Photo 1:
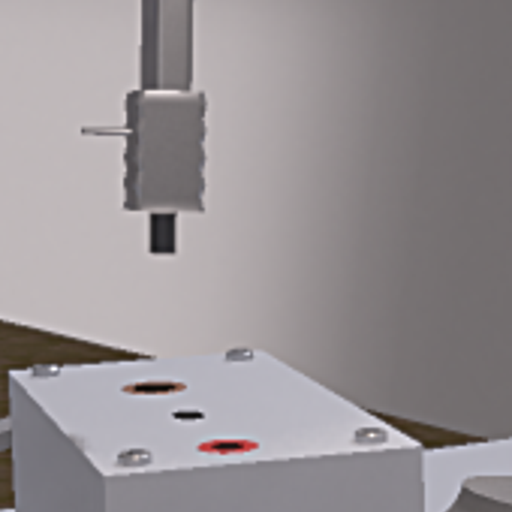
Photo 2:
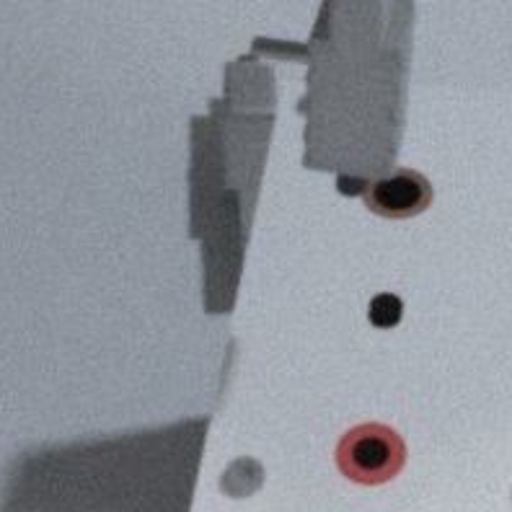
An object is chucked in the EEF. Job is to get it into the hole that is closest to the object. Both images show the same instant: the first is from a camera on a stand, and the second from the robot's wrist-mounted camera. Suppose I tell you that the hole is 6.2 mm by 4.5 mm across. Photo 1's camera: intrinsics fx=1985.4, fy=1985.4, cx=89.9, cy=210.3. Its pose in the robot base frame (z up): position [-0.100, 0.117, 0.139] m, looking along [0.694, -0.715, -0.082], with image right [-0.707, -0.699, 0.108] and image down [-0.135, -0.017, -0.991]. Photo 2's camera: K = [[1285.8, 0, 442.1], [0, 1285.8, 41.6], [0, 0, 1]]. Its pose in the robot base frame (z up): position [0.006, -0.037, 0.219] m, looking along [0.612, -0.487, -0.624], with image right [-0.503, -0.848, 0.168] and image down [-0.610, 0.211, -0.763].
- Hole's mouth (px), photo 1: (188, 415)
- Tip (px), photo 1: (162, 253)
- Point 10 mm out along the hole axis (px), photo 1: (186, 349)
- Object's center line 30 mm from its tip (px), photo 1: (166, 48)
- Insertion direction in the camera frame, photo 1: [0.04, 0.99, 0.11]
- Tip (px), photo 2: (352, 182)
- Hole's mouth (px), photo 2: (385, 310)
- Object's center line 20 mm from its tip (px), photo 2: (361, 44)
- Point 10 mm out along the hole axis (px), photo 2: (384, 258)
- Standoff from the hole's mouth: 0.025 m
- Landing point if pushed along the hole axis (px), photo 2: (357, 319)
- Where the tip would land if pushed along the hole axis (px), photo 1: (168, 419)
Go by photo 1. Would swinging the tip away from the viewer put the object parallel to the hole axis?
Yes
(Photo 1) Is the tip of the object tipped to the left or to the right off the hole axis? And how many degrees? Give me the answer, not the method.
Left, 3 degrees
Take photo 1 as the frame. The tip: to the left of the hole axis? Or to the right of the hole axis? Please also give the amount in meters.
Left, 0.003 m
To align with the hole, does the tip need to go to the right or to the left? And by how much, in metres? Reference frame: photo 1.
Right, 0.003 m
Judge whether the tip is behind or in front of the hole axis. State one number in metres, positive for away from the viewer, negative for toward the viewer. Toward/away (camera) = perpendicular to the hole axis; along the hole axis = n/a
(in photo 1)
-0.002
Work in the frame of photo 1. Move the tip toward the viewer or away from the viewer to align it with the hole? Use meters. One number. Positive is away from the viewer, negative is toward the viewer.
0.002
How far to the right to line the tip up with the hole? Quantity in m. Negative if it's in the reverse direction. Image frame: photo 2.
0.004
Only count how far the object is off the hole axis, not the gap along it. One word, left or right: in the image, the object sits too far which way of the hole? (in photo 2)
left
